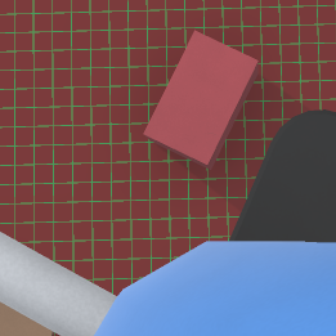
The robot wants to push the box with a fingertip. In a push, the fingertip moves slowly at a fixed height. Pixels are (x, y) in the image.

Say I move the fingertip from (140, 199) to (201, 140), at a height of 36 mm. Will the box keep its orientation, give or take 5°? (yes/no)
no
